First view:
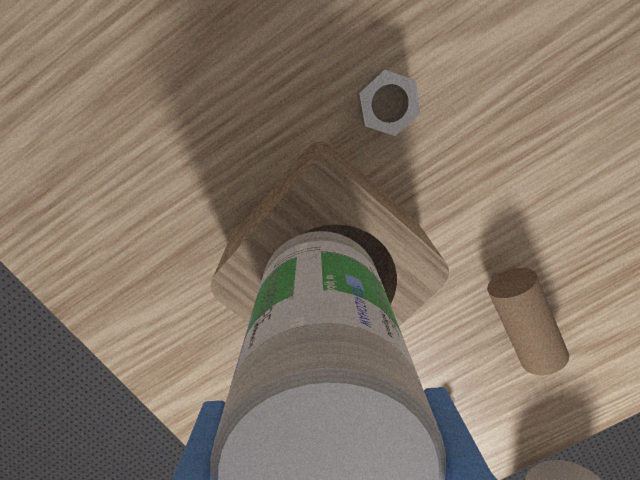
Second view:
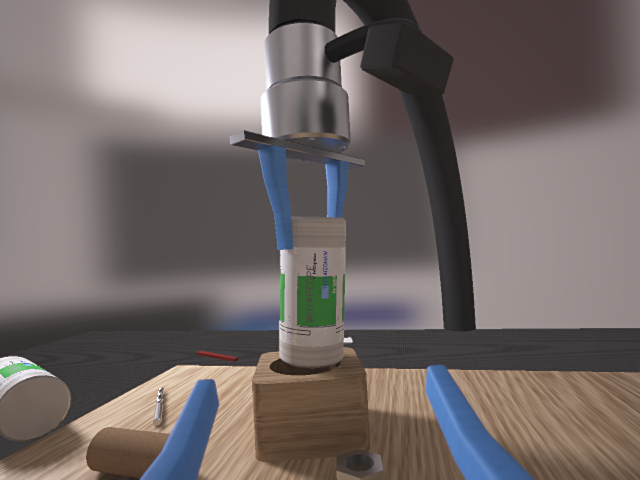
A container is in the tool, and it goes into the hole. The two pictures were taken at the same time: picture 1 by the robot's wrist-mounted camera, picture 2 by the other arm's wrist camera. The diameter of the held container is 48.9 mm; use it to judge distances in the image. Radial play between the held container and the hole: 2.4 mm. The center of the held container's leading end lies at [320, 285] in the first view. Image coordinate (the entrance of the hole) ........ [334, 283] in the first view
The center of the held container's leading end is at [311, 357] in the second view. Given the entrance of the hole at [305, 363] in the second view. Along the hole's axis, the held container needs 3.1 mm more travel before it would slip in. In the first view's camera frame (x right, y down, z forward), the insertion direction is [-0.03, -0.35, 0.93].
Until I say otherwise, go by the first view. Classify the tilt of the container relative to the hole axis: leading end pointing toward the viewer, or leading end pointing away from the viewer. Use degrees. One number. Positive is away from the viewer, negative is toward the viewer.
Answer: +5
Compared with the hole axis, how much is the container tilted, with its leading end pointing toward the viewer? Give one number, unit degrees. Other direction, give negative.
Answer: -5
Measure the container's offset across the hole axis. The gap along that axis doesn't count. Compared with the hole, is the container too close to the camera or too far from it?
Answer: Too close
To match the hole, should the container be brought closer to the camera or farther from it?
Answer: Farther
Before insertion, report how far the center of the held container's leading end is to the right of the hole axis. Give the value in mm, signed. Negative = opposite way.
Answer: -6.2
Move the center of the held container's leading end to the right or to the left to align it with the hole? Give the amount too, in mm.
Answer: Right, 6.2 mm
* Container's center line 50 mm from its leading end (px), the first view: [322, 343]
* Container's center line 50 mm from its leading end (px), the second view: [312, 292]
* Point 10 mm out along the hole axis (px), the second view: [304, 350]
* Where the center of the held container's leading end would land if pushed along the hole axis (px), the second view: [311, 361]
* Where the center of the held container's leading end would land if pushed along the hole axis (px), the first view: [320, 282]
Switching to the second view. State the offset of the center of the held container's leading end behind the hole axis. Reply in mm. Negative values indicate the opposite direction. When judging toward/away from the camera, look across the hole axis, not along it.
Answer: +3.8
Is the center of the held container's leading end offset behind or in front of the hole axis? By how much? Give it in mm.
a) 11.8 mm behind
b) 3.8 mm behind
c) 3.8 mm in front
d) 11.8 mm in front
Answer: b
